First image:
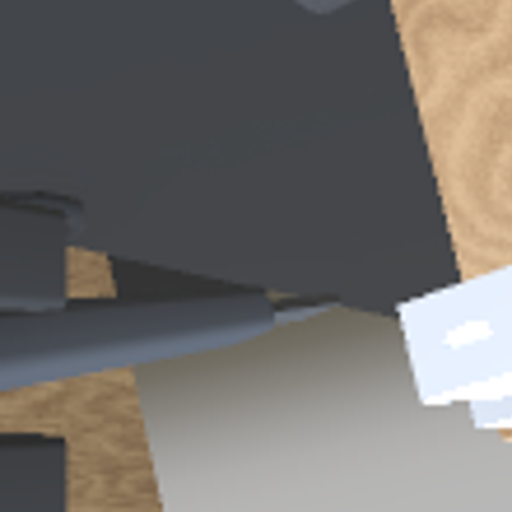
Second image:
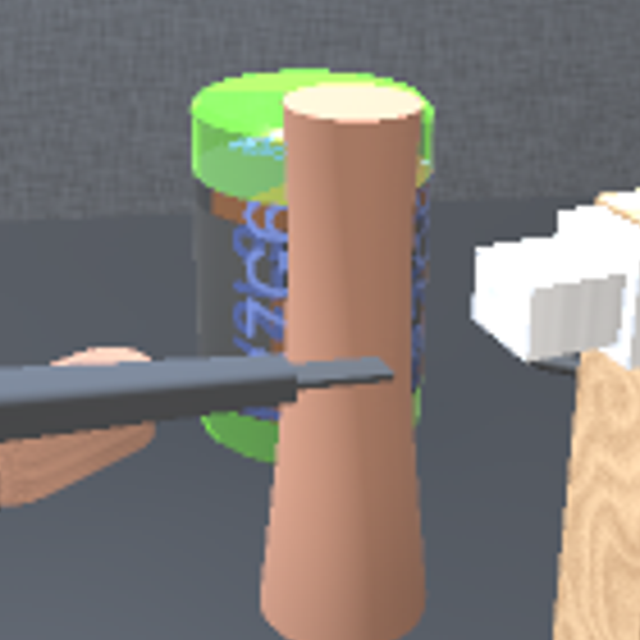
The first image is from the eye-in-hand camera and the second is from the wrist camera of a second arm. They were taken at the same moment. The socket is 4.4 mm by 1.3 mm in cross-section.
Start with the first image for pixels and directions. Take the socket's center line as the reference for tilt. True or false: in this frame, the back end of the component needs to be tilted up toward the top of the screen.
True

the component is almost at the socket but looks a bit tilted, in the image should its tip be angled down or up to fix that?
its tip should be angled down.

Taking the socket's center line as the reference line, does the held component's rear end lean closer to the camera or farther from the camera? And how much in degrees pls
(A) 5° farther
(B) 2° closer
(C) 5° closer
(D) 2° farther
B

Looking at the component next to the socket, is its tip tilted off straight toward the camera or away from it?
Its tip is tilted off away from the camera.

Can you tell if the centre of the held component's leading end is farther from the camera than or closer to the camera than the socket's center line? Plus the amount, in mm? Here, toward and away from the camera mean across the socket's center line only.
Farther, 4 mm
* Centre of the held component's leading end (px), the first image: (320, 305)
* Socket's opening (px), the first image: (466, 334)
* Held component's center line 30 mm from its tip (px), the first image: (68, 339)
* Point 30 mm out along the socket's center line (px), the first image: (242, 329)
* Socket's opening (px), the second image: (500, 303)
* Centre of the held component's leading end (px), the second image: (386, 369)
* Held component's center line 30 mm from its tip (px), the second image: (68, 398)
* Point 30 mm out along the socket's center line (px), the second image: (217, 352)
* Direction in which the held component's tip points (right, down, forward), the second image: [0.89, -0.04, 0.45]
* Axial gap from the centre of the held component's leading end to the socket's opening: 14 mm
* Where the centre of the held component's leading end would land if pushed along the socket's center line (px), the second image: (516, 345)
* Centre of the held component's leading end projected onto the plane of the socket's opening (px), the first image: (421, 309)

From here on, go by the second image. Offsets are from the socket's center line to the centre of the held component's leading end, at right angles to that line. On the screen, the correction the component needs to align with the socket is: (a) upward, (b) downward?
(a) upward

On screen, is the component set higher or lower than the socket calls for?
lower

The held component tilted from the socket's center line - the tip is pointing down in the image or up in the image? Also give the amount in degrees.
Down, 5°
